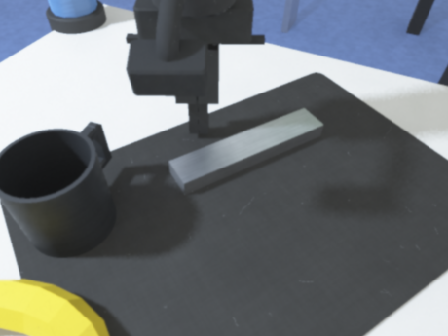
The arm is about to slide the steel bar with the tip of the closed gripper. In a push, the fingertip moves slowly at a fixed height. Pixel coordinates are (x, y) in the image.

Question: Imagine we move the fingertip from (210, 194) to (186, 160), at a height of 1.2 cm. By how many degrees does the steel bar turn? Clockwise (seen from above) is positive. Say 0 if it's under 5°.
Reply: 21

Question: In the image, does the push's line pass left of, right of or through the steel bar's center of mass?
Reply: Left of it

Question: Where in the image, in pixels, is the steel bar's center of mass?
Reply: (249, 147)

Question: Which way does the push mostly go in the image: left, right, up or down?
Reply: up
